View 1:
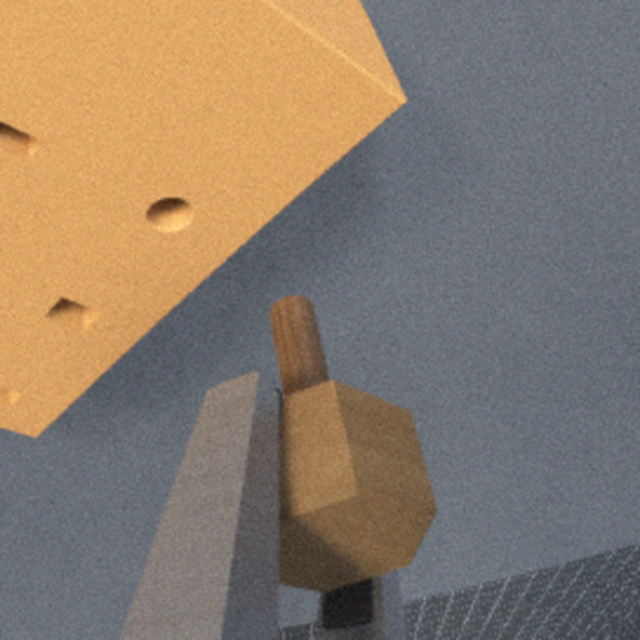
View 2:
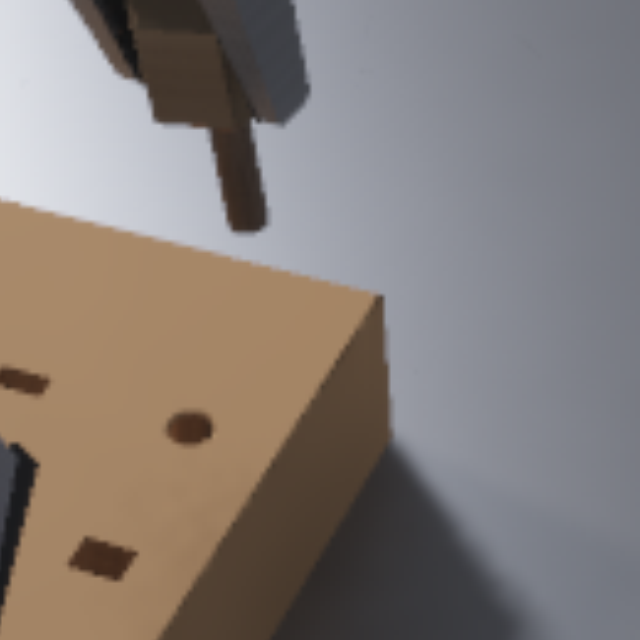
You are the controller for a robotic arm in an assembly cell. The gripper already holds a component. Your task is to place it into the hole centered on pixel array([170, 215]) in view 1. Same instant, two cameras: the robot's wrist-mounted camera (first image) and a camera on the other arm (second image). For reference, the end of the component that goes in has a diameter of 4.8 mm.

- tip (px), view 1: [292, 311]
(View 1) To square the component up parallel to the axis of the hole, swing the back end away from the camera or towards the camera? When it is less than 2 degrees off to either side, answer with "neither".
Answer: away
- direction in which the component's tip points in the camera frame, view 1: [-0.13, -0.78, 0.62]
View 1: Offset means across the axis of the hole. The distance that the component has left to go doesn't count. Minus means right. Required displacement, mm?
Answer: 11.9 mm
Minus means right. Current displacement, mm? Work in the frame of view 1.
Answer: -11.9 mm
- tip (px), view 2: [248, 221]
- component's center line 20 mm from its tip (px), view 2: [216, 59]
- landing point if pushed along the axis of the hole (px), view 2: [268, 373]
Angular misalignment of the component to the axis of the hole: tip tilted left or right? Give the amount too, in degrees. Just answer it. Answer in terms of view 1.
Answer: right, 2 degrees
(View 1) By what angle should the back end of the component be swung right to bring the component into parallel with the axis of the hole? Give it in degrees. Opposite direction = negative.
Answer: +2
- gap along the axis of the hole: 22.5 mm
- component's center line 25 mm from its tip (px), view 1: [331, 516]
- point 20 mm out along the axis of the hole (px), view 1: [185, 339]
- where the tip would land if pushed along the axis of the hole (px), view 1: [259, 170]
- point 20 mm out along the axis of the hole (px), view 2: [167, 295]
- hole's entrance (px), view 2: [190, 427]
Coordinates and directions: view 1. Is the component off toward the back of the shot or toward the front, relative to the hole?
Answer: Toward the front
